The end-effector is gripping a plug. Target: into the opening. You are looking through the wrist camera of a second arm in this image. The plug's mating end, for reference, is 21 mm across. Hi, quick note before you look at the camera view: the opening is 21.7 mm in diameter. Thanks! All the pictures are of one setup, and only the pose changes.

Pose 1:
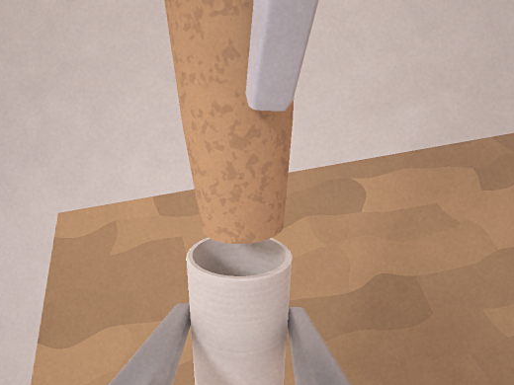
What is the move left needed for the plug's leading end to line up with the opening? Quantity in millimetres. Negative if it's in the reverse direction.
0.8

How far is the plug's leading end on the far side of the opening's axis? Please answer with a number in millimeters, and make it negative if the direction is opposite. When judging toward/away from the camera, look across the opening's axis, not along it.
-2.2

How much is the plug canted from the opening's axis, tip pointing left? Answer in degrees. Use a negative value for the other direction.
-3

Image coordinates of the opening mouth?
(239, 252)

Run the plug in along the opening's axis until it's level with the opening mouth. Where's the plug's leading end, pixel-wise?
(242, 257)

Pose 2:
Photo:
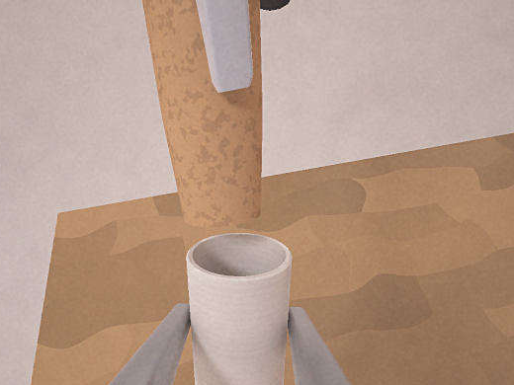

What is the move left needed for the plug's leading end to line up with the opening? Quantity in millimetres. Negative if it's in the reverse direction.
-3.7

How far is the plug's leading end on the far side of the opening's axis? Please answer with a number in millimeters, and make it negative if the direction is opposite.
2.5

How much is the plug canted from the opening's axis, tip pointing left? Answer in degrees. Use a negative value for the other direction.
-4

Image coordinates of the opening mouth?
(239, 252)

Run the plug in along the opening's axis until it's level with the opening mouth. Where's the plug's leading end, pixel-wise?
(223, 248)

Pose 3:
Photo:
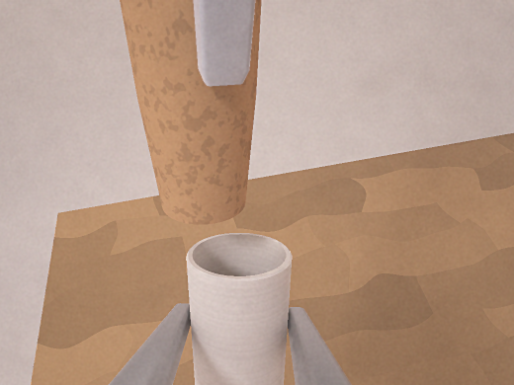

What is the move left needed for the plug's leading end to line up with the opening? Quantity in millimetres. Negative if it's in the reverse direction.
-7.5

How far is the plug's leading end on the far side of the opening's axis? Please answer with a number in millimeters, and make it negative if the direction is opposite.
-1.5

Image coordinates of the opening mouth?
(239, 252)

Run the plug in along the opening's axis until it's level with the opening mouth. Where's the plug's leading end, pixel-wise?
(206, 256)

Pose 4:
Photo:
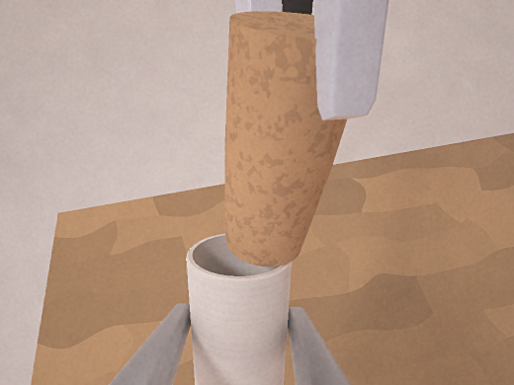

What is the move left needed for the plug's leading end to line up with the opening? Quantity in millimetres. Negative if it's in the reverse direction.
5.6

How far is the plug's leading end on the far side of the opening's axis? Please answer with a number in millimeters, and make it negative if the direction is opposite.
1.5

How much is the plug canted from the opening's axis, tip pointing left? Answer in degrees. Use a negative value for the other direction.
6

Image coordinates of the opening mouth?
(239, 252)

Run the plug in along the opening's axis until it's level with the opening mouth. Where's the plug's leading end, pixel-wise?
(263, 250)

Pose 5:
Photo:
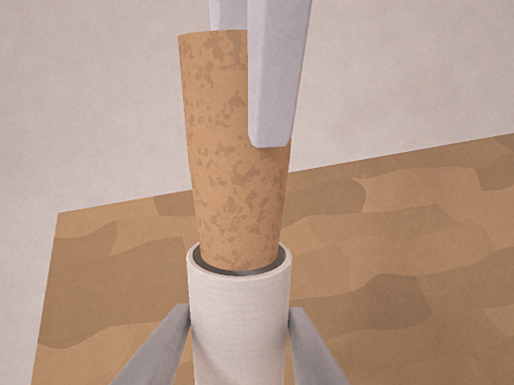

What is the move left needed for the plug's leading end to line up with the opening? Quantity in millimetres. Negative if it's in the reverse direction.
0.0

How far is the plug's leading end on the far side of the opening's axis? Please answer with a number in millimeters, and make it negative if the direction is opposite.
0.0

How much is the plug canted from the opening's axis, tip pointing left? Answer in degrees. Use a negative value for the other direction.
0

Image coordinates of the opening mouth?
(239, 252)

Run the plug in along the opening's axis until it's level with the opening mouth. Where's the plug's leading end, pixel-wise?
(239, 252)
